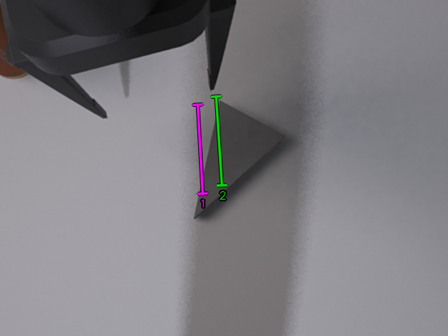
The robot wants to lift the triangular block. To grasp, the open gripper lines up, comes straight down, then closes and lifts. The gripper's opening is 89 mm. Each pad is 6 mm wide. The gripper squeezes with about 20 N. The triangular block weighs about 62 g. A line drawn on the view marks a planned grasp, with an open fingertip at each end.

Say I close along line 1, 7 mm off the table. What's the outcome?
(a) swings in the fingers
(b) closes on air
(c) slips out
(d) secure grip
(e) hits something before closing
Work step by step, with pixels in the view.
Open fingertips: (197, 104) and (202, 193)
Way in: a finger hits the triangular block at (199, 193).
Answer: e
